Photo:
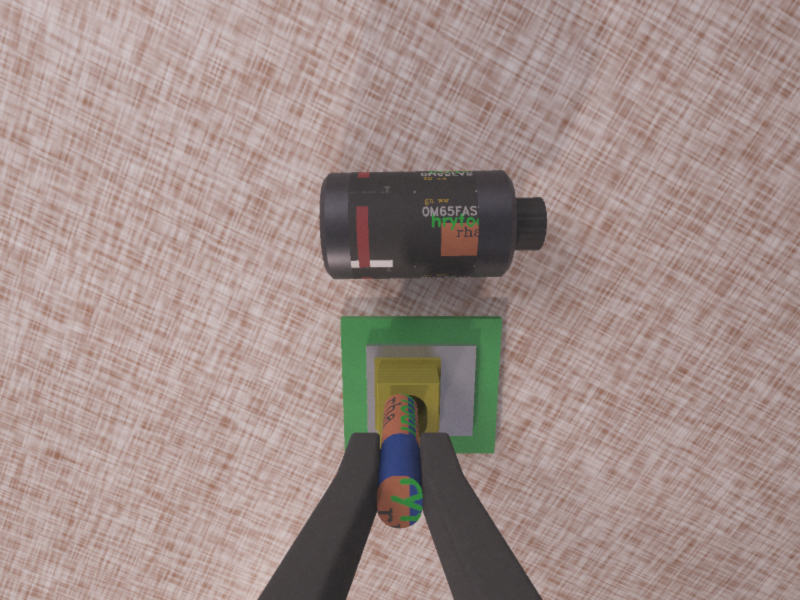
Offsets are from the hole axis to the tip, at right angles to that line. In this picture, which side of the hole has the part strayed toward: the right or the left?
It has strayed toward the left.
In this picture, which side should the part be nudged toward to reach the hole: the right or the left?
It should be nudged toward the right.
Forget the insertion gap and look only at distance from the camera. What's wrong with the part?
Too close to the camera.
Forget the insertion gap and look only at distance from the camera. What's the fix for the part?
Move it away from the camera.
